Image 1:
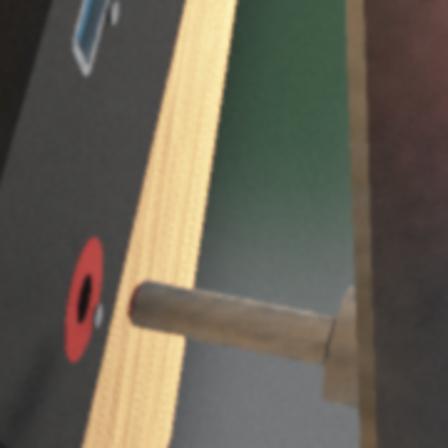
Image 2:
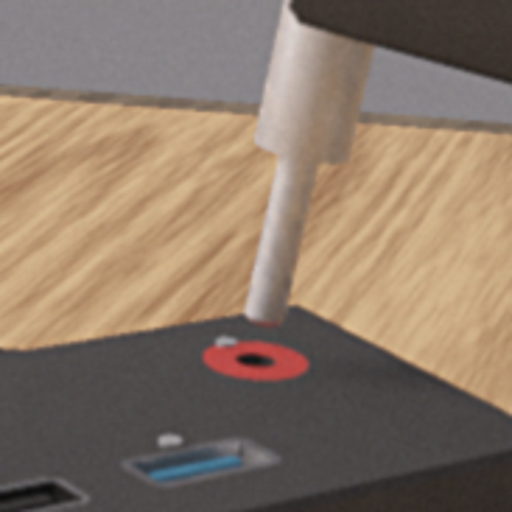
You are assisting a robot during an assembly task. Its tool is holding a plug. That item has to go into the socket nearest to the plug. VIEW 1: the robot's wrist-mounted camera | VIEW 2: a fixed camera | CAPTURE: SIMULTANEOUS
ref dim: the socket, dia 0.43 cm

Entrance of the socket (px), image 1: (83, 299)
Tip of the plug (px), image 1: (133, 301)
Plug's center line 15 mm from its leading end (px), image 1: (303, 336)
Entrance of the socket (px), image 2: (255, 360)
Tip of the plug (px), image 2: (263, 321)
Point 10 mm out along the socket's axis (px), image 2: (265, 266)
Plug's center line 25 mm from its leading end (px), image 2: (317, 81)
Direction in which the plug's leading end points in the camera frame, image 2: [-0.24, 0.95, 0.18]
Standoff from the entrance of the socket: 0.0044 m
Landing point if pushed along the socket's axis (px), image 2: (259, 362)
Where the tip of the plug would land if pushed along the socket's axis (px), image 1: (82, 296)
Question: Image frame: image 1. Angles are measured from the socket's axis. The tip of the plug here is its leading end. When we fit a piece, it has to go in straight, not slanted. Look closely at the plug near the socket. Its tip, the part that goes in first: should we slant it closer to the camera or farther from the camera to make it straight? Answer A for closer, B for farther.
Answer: A
